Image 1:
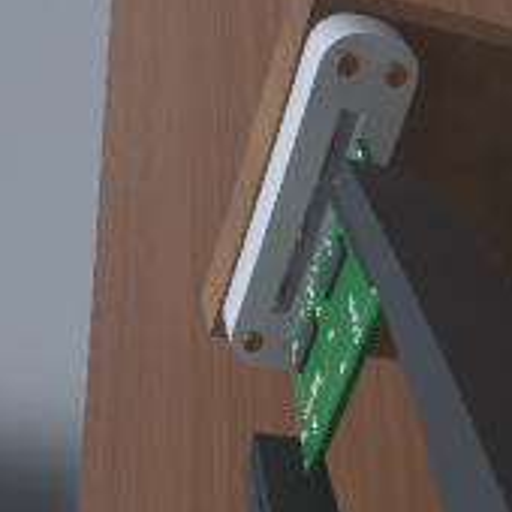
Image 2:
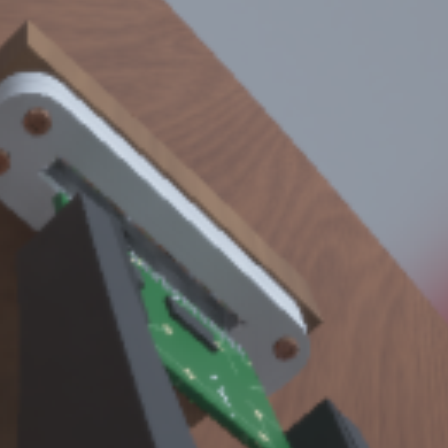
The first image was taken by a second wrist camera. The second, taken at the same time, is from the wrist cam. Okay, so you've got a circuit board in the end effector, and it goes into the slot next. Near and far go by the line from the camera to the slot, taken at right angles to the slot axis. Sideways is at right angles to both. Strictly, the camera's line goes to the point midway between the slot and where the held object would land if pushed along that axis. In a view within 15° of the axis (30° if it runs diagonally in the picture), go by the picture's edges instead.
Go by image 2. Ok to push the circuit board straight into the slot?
Not yet. Tilt the circuit board's rear end 4 deg to the left and 3 deg away from the viewer, pivoting on its leading end. Then push it straight in.
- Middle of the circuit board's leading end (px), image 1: (325, 242)
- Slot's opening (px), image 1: (315, 220)
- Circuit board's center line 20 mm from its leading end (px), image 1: (341, 315)
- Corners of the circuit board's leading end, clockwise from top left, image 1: (355, 137), (365, 139), (296, 336), (287, 335)
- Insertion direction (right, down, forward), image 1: [-0.02, -0.55, 0.83]
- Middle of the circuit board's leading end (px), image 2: (153, 277)
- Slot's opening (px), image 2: (147, 252)
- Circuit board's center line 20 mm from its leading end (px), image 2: (178, 344)
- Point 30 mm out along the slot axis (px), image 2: (168, 365)
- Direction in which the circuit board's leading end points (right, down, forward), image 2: [0.01, -0.42, 0.91]
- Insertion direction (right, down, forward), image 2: [0.07, -0.49, 0.87]
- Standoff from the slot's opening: 7 mm
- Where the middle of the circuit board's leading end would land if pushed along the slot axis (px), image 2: (148, 252)
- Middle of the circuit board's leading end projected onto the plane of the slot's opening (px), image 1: (315, 219)
